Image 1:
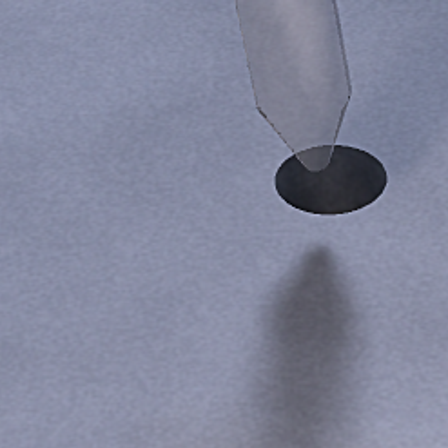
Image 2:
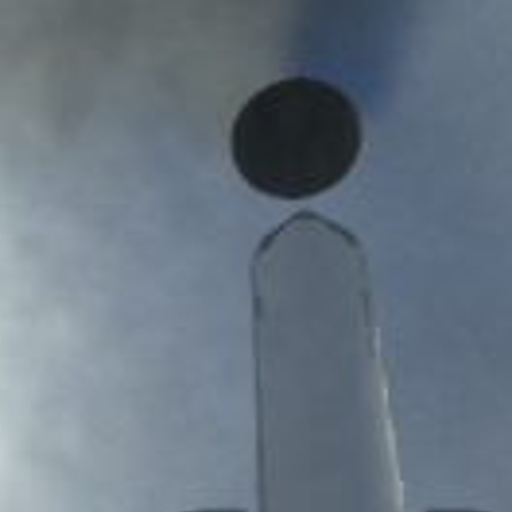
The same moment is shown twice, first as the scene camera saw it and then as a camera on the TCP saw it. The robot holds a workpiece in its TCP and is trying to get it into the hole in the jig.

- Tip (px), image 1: (316, 164)
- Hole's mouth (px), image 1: (330, 179)
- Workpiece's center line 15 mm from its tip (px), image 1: (295, 51)
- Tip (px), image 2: (304, 221)
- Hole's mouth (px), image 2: (296, 139)
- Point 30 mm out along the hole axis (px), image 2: (355, 290)
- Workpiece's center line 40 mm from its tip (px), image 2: (327, 472)
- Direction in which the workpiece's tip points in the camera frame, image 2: [0.00, -0.52, 0.85]
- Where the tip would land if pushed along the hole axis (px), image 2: (294, 192)
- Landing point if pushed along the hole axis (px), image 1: (318, 209)
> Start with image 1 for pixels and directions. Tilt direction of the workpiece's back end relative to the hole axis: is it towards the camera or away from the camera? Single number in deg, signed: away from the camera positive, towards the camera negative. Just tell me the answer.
0
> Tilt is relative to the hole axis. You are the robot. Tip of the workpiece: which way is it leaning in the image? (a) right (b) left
a
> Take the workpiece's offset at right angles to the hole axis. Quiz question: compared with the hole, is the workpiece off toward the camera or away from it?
Toward it
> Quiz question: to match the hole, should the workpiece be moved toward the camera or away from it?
Away from it
